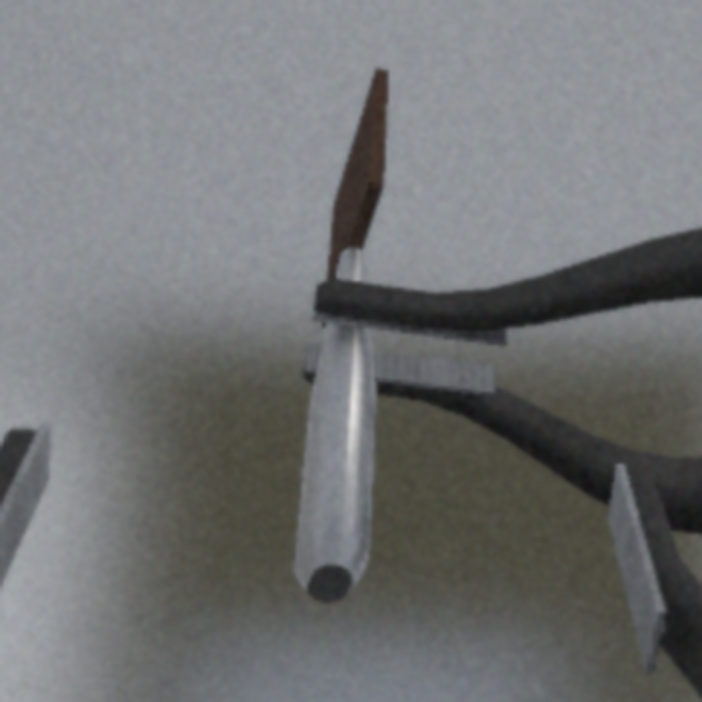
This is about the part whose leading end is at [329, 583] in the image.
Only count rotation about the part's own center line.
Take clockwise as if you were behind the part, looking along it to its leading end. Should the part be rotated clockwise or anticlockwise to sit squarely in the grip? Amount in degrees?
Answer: clockwise, 7°
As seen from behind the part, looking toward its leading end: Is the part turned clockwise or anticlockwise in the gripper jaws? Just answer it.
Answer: anticlockwise
